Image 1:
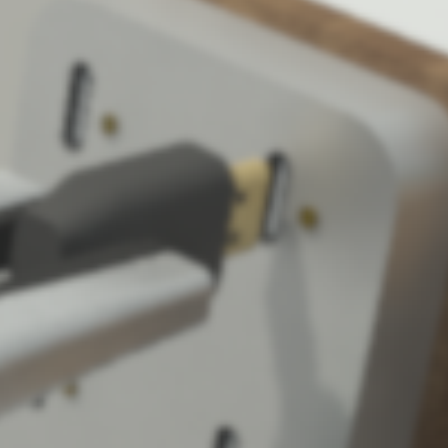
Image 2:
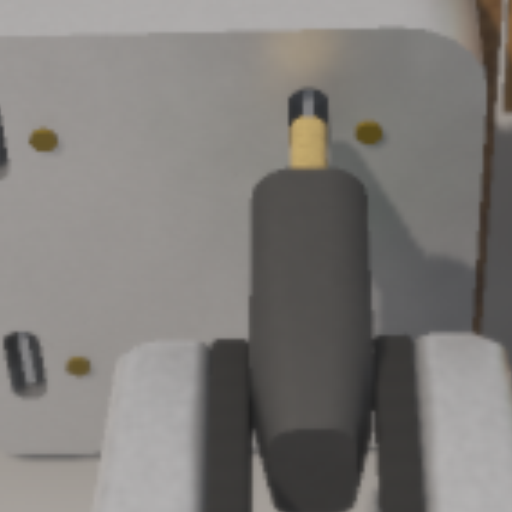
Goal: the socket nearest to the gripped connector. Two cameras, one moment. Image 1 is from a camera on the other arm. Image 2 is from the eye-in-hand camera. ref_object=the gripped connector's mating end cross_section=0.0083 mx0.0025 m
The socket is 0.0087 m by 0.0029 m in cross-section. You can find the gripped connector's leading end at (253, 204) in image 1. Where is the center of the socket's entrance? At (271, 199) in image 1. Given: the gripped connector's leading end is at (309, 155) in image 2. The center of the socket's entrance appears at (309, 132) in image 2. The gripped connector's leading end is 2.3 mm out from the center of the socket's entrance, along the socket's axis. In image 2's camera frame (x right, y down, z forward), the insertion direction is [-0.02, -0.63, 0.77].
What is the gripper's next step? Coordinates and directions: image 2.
It's lined up and straight, so slide it straight in.
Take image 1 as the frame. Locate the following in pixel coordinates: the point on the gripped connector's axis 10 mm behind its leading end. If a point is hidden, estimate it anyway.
(172, 228)
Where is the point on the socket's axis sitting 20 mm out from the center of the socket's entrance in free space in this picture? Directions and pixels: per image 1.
(109, 247)
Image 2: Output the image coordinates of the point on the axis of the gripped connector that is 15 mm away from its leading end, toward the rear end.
(311, 325)
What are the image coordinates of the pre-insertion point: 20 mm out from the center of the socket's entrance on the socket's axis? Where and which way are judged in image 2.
(314, 358)
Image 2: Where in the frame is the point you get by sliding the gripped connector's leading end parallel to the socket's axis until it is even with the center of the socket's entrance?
(308, 132)
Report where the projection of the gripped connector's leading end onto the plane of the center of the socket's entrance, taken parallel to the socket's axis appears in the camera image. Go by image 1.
(271, 199)
